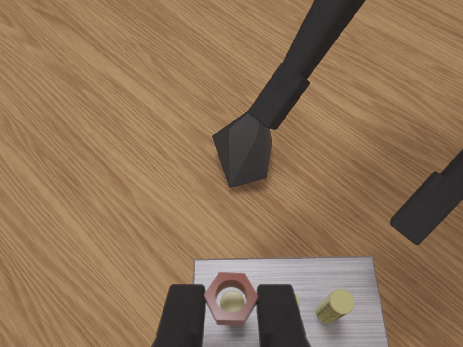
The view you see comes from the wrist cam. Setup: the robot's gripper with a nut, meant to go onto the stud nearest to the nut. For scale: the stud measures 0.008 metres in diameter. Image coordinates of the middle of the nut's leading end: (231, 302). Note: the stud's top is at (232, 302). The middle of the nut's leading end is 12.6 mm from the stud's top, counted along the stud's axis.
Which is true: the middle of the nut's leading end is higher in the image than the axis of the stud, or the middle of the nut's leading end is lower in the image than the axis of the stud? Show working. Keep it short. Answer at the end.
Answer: Leading end at (231, 302), stud at (232, 302)
Gap along the axis ≈ 12.6 mm
Pushed straight on, it lands at (232, 308)
Its miss has a component of 5.8 px down in the image
Scale that way ≈ 3.3 px/mm
Offset = 5.8 / 3.3 = 1.8 mm
So: lower
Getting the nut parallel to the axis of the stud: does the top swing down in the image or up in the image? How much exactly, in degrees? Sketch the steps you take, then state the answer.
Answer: Leading end at (231, 302)
10 mm back along its center line: (231, 292)
If it were straight, that would be at (230, 296)
The difference has a component of 4.4 px up in the image
At about 3.91 px/mm, that's 4.4 / 3.91 = 1.1 mm
Its top leans asin(1.1 / 10) = 6° that way, so its leading end points down in the image
So: down, 6°
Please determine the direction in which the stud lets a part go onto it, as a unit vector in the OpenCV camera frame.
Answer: [0.03, 0.46, 0.89]
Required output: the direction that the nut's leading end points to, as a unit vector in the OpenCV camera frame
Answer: [0.00, 0.55, 0.83]
